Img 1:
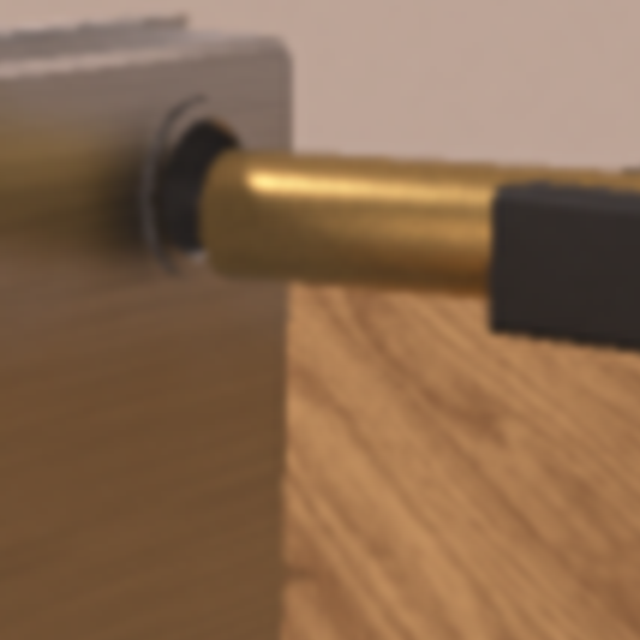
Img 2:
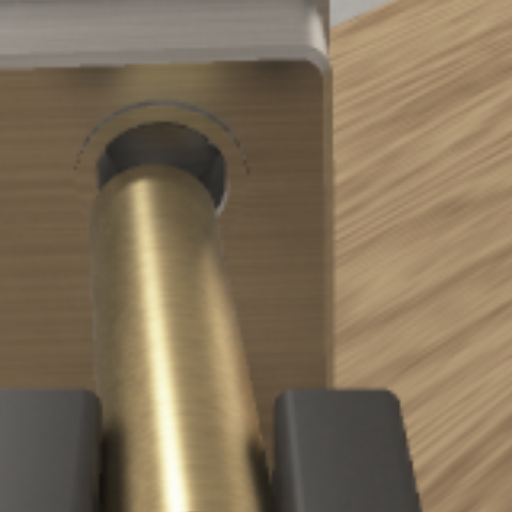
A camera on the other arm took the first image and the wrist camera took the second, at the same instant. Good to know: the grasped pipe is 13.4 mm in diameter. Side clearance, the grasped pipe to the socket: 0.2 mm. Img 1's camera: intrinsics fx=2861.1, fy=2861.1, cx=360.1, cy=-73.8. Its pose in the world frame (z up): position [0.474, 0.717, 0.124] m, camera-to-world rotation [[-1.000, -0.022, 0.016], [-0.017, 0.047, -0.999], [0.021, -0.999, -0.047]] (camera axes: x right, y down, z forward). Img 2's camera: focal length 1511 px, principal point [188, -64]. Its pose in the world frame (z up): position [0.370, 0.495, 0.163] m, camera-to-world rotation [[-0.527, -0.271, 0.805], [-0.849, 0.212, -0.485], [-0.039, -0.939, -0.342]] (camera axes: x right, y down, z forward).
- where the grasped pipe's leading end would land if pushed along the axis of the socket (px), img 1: [199, 209]
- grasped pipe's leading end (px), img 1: [233, 213]
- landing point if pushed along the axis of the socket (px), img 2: [153, 200]
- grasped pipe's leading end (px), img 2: [152, 221]
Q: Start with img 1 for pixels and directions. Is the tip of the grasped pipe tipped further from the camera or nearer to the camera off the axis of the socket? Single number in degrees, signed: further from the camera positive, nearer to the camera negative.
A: -4.4
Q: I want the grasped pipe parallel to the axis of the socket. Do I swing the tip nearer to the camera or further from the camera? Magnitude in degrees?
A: 4.4 degrees further
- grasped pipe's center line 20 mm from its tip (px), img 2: [165, 327]
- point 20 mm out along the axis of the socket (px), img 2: [158, 287]
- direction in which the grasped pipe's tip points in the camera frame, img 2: [-0.08, -0.31, 0.95]
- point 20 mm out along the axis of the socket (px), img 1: [368, 206]
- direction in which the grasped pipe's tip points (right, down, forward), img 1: [-0.88, -0.01, 0.47]
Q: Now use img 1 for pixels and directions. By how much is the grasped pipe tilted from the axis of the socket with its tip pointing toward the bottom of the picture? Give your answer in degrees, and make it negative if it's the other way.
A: 2.4
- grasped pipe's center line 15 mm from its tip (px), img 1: [363, 222]
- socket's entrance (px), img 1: [205, 188]
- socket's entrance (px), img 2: [161, 183]
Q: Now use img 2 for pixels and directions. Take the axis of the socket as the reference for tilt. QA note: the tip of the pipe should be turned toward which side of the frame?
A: Right
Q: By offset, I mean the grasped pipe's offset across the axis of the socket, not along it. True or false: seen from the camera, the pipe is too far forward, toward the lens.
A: False
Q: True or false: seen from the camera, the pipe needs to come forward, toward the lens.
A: True
